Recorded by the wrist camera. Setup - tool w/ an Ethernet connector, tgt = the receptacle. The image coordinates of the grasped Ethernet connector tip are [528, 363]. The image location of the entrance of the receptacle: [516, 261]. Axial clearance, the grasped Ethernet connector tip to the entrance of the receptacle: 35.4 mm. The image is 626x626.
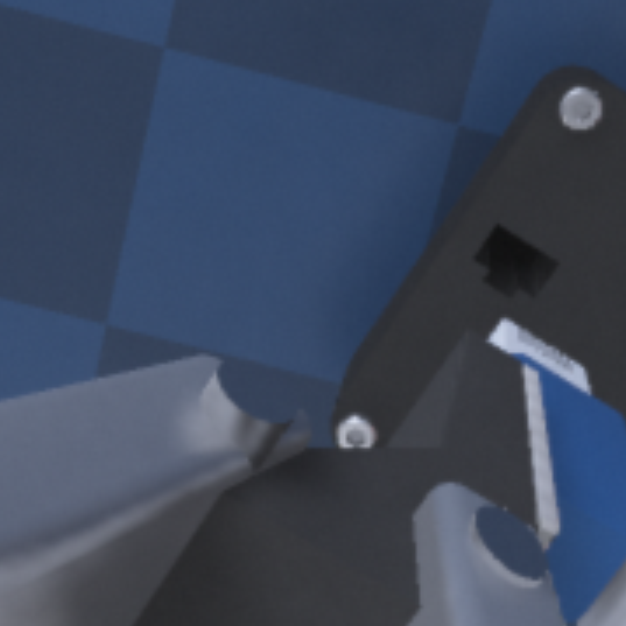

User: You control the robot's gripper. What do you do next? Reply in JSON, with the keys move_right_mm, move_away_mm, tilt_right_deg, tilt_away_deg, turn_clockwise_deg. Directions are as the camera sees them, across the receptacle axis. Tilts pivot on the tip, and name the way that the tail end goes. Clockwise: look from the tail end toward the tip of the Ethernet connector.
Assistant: {"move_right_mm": 0.0, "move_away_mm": 0.0, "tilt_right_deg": 0, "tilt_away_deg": 0, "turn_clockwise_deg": 0}
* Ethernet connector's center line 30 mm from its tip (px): [548, 525]
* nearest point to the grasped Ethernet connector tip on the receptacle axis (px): [528, 363]
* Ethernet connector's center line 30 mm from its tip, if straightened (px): [548, 526]
